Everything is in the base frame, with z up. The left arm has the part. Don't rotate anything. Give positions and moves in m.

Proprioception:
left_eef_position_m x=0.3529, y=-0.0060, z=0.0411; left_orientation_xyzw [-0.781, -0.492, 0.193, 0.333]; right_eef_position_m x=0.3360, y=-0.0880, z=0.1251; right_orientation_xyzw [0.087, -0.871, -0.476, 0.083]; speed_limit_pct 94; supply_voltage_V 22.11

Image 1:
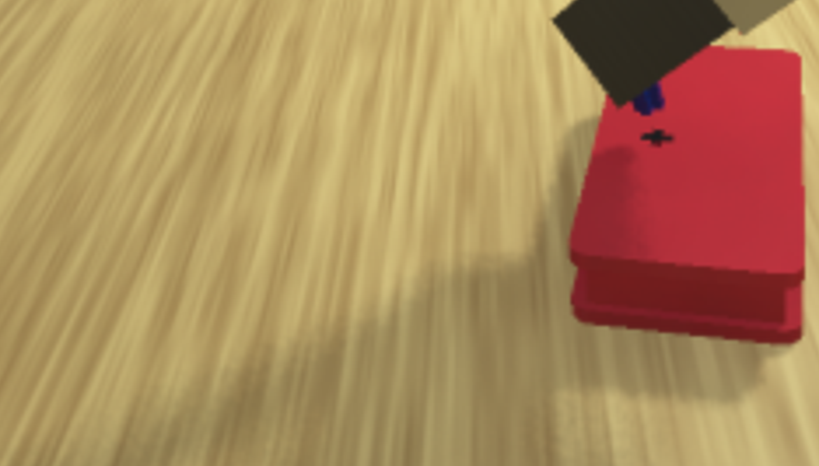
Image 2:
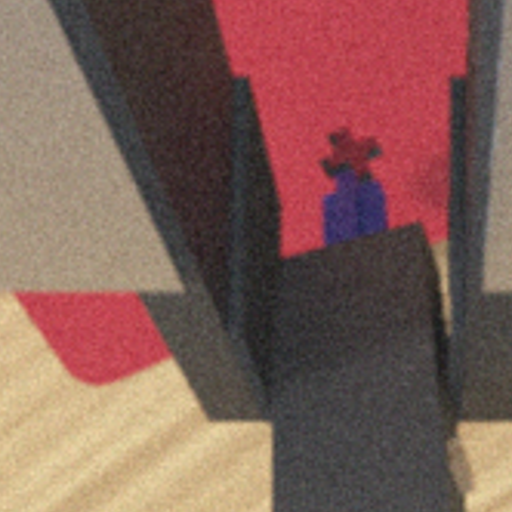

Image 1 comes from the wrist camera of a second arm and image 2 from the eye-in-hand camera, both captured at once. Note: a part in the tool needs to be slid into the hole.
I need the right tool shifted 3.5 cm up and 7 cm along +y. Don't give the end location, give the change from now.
x=0.0000, y=0.0700, z=0.0350
